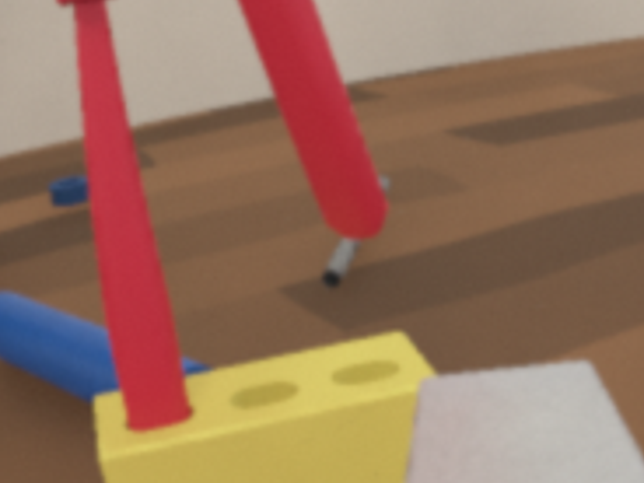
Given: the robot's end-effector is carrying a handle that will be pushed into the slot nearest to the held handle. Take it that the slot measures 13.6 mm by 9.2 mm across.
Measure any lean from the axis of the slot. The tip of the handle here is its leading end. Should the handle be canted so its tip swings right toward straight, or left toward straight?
Left
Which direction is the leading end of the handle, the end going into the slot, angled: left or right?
right
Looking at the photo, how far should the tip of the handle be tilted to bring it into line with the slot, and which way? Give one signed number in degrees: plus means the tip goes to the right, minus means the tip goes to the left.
-13°
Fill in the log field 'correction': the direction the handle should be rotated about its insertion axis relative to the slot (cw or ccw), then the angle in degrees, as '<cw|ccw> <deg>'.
ccw 33
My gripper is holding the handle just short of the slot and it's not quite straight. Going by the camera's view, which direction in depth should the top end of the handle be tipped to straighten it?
Away from the camera
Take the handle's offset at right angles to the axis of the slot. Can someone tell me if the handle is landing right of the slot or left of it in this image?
It's landing right of it.
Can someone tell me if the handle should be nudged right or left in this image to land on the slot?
It should be nudged left.
